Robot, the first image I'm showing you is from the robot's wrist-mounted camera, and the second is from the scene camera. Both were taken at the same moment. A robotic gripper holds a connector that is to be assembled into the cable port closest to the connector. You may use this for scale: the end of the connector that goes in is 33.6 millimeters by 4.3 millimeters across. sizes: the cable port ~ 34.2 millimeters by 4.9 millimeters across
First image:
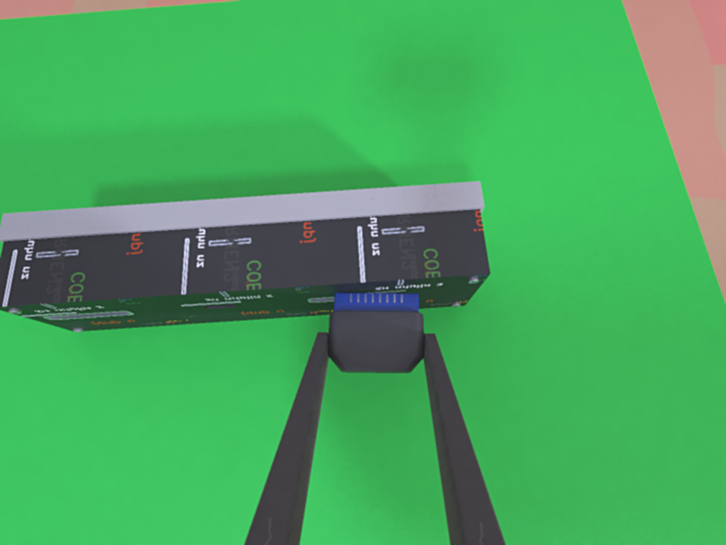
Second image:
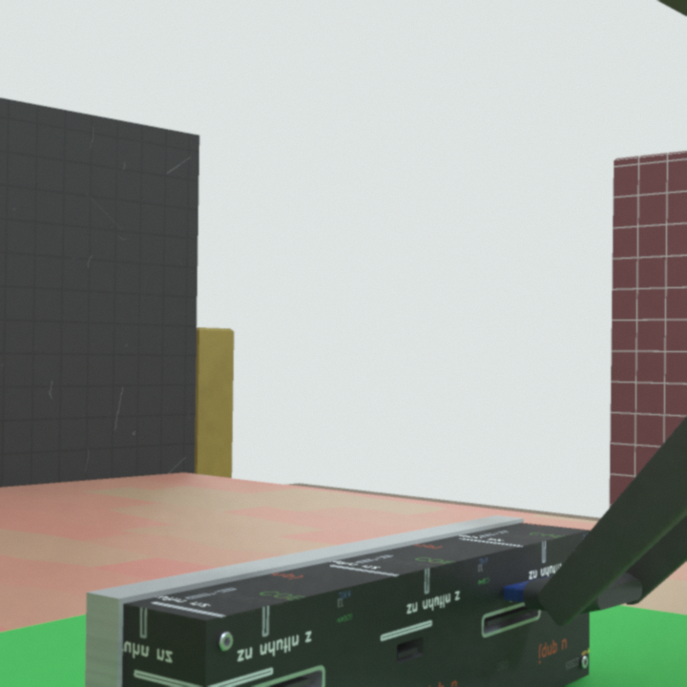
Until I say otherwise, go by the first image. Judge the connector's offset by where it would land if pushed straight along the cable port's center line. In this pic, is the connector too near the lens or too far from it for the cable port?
Too near
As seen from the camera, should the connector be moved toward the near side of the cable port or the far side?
far
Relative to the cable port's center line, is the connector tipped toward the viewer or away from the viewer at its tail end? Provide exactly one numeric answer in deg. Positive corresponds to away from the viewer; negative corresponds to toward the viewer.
-3
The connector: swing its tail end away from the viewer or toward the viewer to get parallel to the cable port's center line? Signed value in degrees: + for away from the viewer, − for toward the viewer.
3
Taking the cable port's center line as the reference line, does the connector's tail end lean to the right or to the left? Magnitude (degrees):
4° left
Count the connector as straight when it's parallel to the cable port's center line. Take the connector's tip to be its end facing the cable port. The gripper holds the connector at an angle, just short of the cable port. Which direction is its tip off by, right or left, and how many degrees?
Right, 4 degrees
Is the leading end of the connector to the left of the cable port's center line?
No
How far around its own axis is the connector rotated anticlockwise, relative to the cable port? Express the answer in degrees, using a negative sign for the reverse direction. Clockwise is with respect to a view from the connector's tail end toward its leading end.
0
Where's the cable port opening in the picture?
[350, 297]
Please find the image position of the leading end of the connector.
[376, 294]
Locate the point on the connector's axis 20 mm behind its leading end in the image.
[376, 343]
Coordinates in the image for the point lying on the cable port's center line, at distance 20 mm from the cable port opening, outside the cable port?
[353, 345]
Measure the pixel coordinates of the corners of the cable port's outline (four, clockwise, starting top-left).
[309, 299], [391, 293], [391, 296], [311, 302]
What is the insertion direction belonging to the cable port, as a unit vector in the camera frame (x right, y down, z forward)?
[-0.06, -0.95, 0.31]
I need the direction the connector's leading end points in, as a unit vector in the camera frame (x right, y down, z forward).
[0.02, -0.93, 0.37]
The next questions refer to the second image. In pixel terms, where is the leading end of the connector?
[533, 586]
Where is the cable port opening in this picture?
[512, 617]
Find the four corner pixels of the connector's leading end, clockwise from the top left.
[502, 586], [561, 572], [562, 586], [503, 600]
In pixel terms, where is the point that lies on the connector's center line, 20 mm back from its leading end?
[588, 591]
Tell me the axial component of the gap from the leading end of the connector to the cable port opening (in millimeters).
2
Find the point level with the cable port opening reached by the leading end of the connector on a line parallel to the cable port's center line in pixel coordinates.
[529, 585]
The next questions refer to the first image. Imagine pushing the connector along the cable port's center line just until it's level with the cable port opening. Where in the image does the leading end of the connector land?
[376, 290]
